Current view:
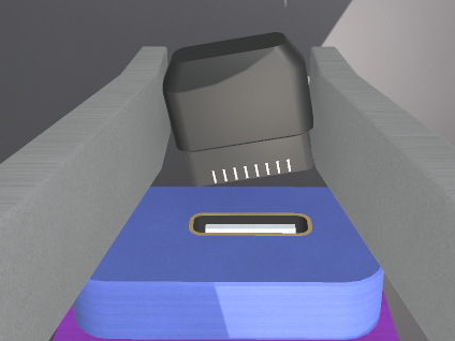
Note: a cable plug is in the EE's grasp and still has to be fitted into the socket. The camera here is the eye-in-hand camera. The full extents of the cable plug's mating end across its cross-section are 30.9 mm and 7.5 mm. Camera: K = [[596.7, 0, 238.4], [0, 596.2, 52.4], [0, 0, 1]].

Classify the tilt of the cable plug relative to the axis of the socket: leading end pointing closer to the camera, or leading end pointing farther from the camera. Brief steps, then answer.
Leading end at (252, 170)
30 mm back along its center line: (231, 62)
If it were straight, that would be at (253, 58)
The difference has a component of 2.3 px closer to the camera
At about 1.44 px/mm, that's 2.3 / 1.44 = 1.6 mm
Its back end leans asin(1.6 / 30) = 3° that way, so its leading end points farther from the camera
Answer: farther
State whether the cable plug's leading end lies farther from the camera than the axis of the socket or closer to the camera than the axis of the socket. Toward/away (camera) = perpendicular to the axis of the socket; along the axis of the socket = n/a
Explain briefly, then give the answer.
Leading end at (252, 170), socket at (250, 224)
Gap along the axis ≈ 21.0 mm
Pushed straight in, it lands at (252, 240)
Its miss has a component of 16.3 px closer to the camera
Scale that way ≈ 2.26 px/mm
Offset = 16.3 / 2.26 = 7.2 mm
Answer: closer
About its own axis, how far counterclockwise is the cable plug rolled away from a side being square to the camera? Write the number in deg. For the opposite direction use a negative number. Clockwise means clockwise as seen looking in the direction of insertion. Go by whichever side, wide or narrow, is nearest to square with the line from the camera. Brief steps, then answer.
Across its leading end, its midline runs from (192, 179) to (313, 161)
Square to the camera, that would run from (192, 182) to (312, 158)
So it's rolled about 5° clockwise
Answer: -5
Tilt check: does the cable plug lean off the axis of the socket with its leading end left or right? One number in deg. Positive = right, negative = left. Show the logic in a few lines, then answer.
Leading end at (252, 170)
30 mm back along its center line: (231, 62)
If it were straight, that would be at (253, 58)
The difference has a component of 22.2 px left
At about 4.25 px/mm, that's 22.2 / 4.25 = 5.2 mm
Its back end leans asin(5.2 / 30) = 10° that way, so its leading end points right
Answer: 10
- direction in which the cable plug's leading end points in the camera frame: [0.18, 0.91, 0.37]
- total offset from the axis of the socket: 7.2 mm
